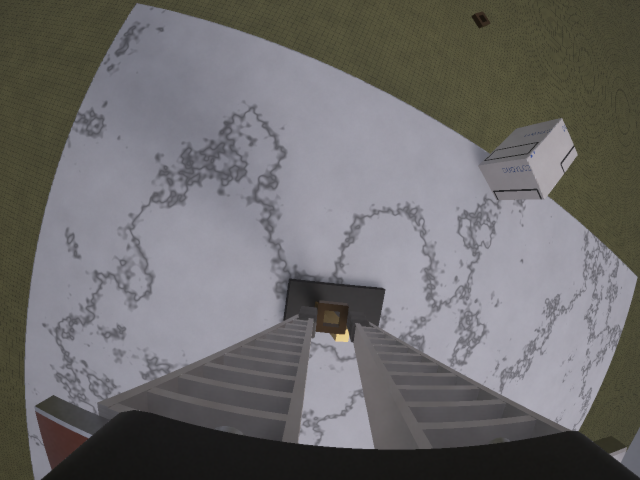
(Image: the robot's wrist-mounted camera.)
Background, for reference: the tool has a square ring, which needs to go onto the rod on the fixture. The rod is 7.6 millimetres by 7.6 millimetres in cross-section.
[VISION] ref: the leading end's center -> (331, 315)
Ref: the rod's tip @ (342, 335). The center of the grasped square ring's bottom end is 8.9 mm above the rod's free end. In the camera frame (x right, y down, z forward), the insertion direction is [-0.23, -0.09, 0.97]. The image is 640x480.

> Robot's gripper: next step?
Tilt the square ring's tail end 14 degrees right and 5 degrees down in the image, pivoting on its leading end. Shift the square ring 9 mm right and 16 mm down in the image. Then push it straight on.
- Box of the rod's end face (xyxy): [335, 328, 350, 341]
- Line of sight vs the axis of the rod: 28 degrees
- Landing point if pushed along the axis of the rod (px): (327, 310)
